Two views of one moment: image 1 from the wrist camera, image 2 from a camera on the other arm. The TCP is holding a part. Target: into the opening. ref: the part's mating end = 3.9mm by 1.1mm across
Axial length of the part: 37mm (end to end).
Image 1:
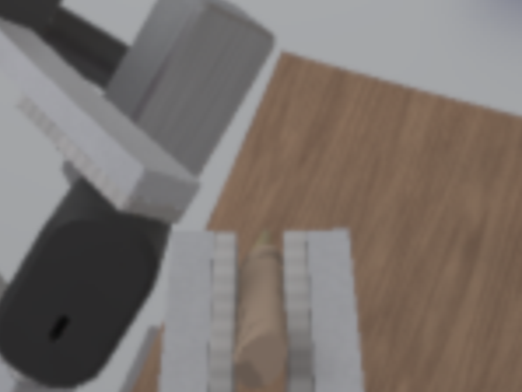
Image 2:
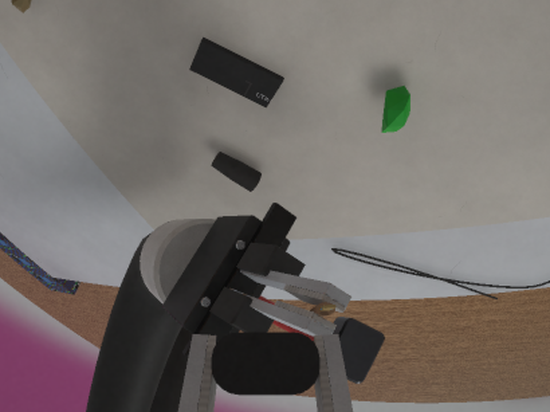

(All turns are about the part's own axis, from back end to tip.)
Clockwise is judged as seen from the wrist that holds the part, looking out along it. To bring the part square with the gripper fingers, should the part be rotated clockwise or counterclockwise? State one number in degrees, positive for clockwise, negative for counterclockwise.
-28.8
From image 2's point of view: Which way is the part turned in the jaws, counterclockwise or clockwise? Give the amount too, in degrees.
28.8° counterclockwise
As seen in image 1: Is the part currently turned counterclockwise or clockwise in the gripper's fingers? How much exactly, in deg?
28.8° clockwise
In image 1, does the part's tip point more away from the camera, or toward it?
away
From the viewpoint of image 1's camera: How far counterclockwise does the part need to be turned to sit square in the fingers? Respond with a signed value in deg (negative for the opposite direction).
28.8
